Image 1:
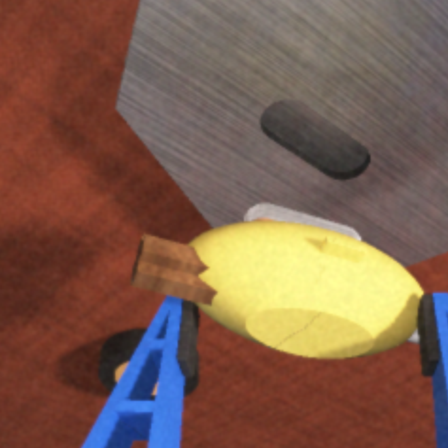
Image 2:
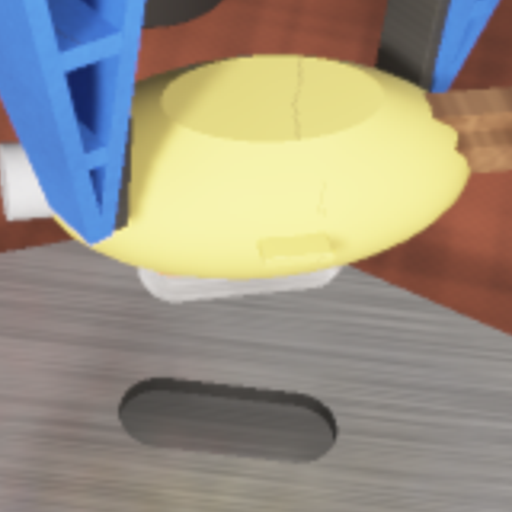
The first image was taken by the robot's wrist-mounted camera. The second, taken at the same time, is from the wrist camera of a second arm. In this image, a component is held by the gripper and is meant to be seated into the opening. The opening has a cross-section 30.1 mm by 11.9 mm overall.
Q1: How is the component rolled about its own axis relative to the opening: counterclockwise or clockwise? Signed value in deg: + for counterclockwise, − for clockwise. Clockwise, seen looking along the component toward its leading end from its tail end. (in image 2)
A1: 18

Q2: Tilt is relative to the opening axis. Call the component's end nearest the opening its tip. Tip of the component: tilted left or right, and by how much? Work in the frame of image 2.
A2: Left by 3°

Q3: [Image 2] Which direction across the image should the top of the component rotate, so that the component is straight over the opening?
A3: Left

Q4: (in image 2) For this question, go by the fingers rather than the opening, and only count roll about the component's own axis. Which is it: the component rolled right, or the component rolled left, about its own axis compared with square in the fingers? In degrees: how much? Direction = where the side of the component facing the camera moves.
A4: 24° left

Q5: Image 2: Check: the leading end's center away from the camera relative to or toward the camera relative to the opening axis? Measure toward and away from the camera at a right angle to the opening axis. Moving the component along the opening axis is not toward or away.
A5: Away

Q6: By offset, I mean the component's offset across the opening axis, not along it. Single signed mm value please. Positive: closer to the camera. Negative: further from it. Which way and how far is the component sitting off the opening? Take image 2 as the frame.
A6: -8.2
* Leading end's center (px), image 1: (303, 228)
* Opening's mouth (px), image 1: (317, 141)
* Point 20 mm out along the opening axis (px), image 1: (326, 201)
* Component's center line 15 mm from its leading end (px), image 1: (307, 281)
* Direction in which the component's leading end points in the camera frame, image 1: [-0.06, -0.70, 0.71]
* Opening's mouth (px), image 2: (228, 419)
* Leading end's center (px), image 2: (240, 271)
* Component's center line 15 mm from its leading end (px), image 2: (256, 184)
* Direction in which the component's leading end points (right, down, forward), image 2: [-0.10, 0.53, 0.84]
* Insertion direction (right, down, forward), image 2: [-0.06, 0.53, 0.85]
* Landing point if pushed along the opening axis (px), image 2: (227, 371)
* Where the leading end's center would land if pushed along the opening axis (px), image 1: (295, 165)

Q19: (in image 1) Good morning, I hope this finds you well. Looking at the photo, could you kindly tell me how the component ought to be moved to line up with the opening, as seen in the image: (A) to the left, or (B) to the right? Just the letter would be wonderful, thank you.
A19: B

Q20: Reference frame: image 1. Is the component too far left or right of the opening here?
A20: left
